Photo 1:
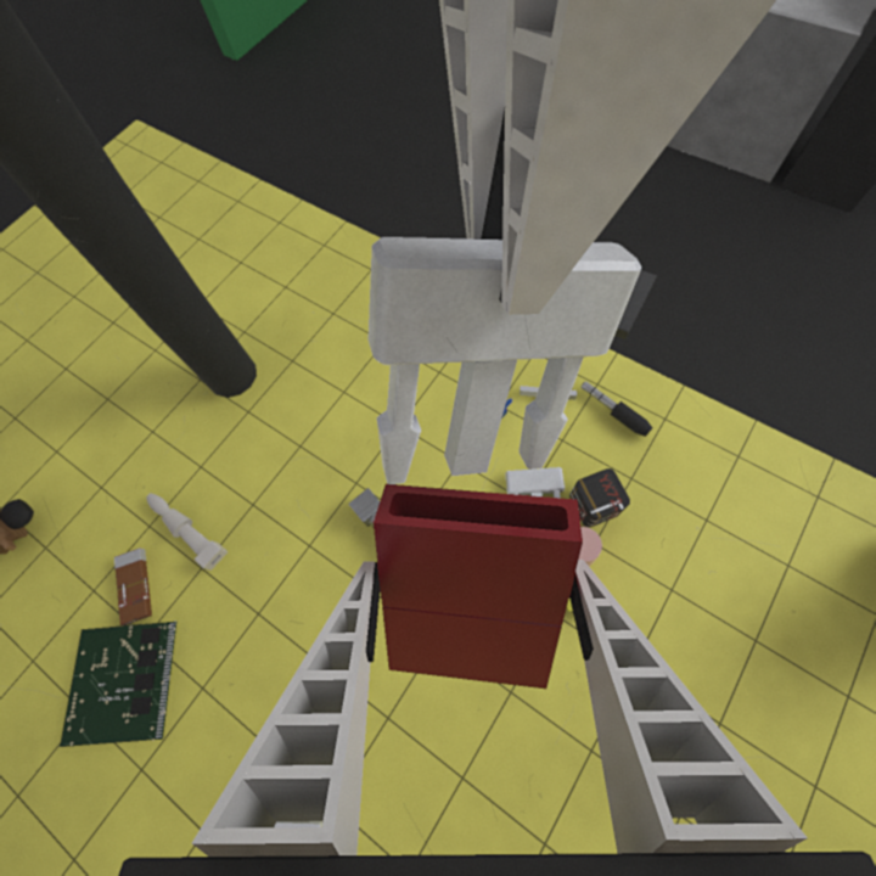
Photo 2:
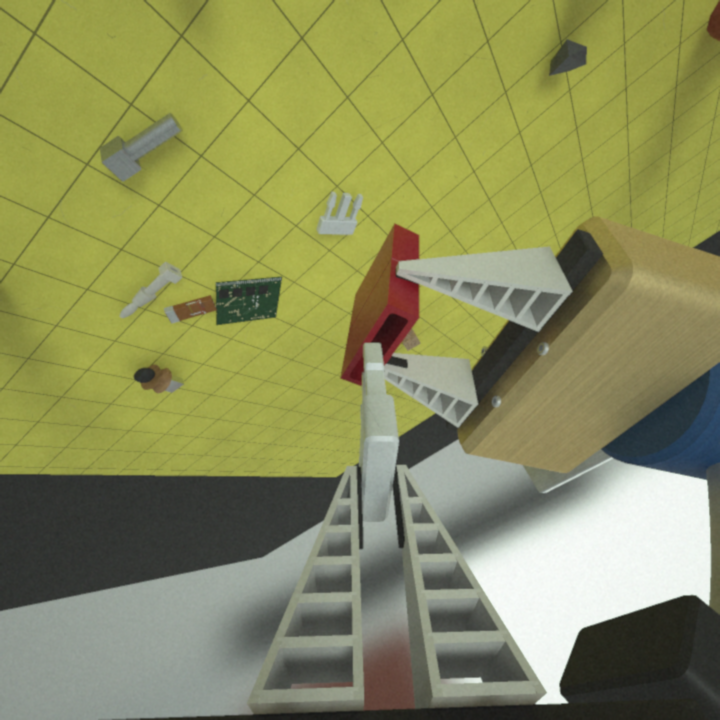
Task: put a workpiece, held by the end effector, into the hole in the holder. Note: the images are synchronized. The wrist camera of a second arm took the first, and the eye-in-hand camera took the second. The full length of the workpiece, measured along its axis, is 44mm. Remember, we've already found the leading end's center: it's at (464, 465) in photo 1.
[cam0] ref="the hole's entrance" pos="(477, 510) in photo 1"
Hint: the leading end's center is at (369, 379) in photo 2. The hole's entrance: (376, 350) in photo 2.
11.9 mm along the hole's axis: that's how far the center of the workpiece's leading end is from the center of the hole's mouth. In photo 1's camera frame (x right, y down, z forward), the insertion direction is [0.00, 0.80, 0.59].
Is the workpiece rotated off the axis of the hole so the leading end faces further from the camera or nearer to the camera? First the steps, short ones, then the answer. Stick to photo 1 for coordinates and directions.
If it were straight, the workpiece would be seen about 51° from end-on
It's seen about 46° from end-on
Its rear end leans 51 - 46 = 5° nearer to the camera, so its leading end points further from the camera
Answer: further
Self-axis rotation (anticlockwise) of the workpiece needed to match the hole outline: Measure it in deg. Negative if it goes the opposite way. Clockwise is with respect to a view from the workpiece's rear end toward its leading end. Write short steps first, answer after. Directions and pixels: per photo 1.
Across its leading end, its midline runs from (384, 473) to (538, 458)
Matched to the hole, that would run from (385, 451) to (544, 480)
So it's rolled about 22° anticlockwise
Answer: -22
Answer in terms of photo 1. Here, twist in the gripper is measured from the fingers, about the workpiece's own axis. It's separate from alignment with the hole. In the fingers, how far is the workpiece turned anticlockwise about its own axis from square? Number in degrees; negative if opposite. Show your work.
Across its leading end, its midline runs from (384, 473) to (538, 458)
Square in the fingers, that would run from (385, 475) to (537, 456)
So it's rolled about 1° clockwise
Answer: -1
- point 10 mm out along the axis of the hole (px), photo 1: (480, 474)
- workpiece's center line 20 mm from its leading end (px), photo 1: (483, 384)
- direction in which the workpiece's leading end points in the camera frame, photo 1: [-0.13, 0.74, 0.66]
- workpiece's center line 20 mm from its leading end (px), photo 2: (372, 421)
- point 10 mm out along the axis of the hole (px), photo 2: (374, 370)
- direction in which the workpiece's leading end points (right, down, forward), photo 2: [-0.03, -0.64, 0.77]
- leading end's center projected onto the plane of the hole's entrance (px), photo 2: (372, 355)
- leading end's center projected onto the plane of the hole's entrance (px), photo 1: (463, 509)
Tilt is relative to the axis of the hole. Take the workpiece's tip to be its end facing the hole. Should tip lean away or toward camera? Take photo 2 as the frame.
toward
